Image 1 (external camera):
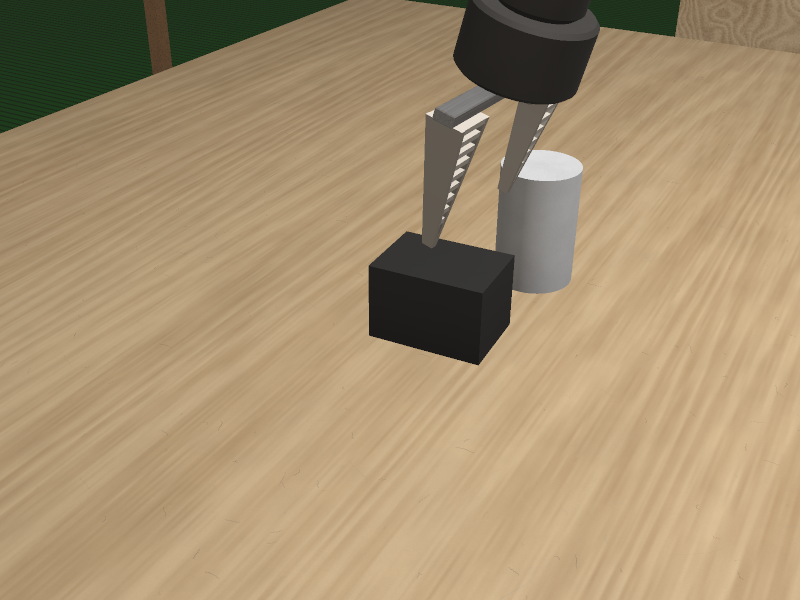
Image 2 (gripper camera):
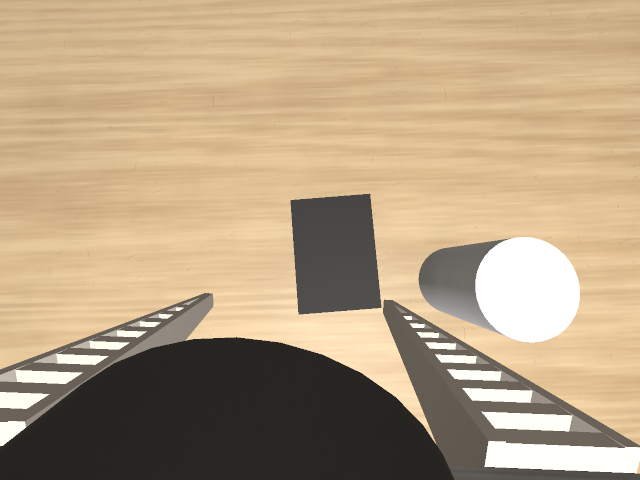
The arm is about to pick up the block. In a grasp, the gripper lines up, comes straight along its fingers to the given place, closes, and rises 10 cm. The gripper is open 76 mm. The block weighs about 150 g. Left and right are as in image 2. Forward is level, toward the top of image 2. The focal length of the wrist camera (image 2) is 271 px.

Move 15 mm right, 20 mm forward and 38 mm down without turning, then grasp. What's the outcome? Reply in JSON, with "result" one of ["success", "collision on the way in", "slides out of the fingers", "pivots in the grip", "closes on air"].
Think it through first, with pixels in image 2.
Open fingertips: (265, 257) and (393, 261)
Their height above the table: 51 mm
Way in: clear.
Between the pads: nothing. They close 3 mm short of it.
Answer: {"result": "closes on air"}

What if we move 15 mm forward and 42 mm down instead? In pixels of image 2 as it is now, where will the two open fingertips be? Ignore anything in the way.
(241, 266) and (367, 271)
